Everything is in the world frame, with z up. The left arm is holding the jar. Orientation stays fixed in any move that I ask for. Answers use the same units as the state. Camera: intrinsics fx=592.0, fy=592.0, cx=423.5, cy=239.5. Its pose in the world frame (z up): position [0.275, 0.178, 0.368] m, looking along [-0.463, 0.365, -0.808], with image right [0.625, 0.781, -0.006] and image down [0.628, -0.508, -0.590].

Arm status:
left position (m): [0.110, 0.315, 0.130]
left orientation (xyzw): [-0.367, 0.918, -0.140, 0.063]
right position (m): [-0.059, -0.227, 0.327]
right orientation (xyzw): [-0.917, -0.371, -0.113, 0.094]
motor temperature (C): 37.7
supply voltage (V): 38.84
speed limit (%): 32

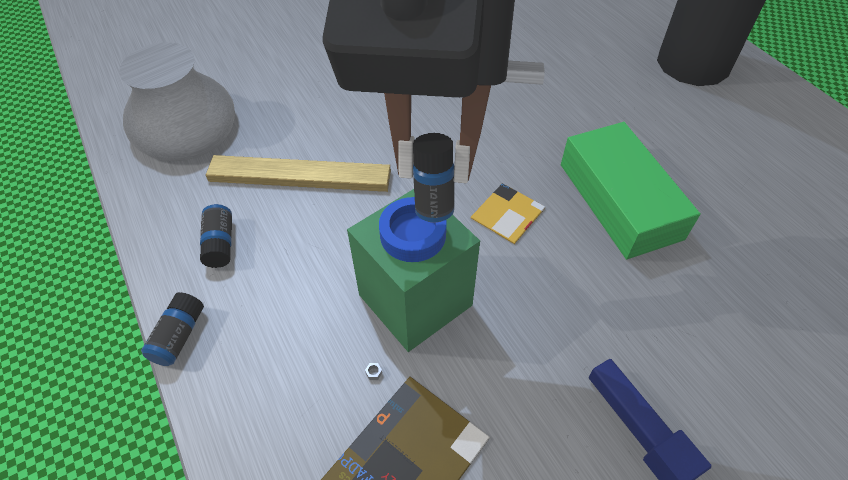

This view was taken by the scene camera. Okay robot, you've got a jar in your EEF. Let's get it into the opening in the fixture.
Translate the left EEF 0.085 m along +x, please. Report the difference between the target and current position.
[0.085, 0.000, 0.000]
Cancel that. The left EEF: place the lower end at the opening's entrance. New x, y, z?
[0.099, 0.307, 0.116]
